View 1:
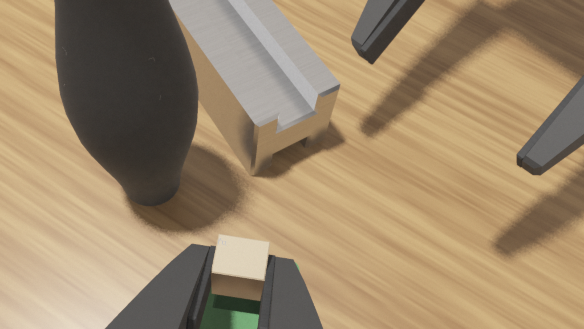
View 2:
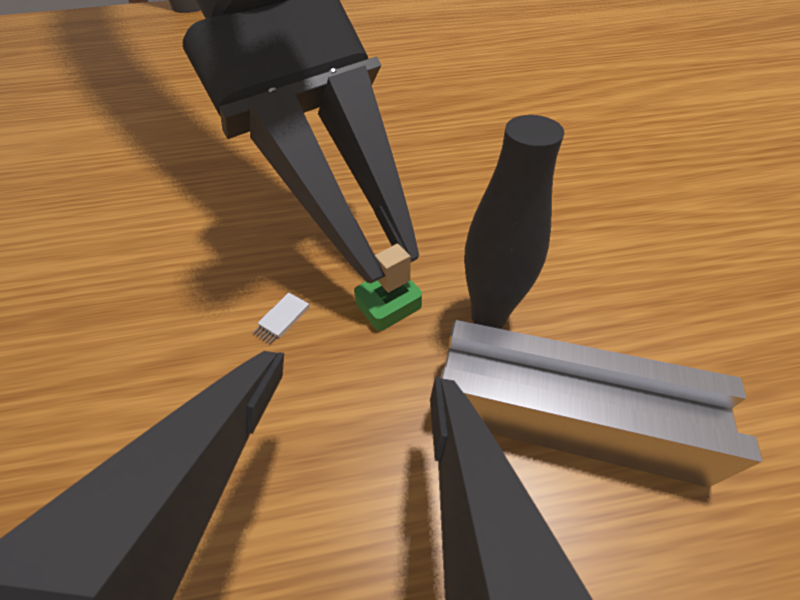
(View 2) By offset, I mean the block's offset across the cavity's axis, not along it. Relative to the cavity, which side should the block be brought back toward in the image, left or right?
Left
